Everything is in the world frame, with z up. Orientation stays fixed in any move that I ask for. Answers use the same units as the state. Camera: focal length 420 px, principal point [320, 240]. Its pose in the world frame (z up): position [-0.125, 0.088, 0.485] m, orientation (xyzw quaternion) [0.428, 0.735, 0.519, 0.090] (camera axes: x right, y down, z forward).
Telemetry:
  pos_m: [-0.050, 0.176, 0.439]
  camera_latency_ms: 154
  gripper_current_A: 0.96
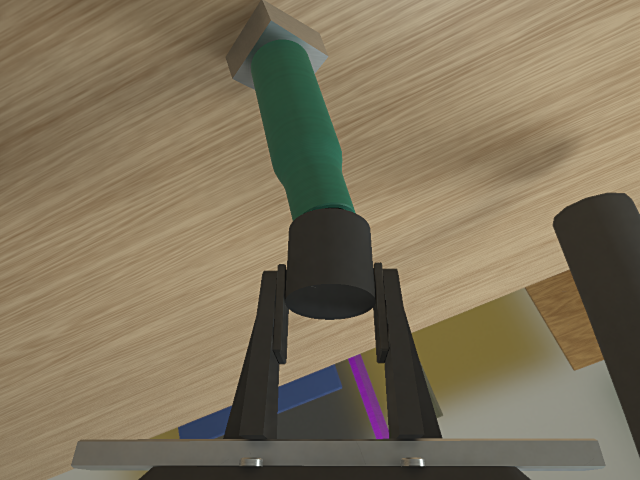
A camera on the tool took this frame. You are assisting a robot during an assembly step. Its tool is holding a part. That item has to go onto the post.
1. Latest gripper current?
0.96 A
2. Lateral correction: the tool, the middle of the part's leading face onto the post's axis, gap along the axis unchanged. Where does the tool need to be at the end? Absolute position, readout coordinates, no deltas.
[-0.048, 0.178, 0.439]
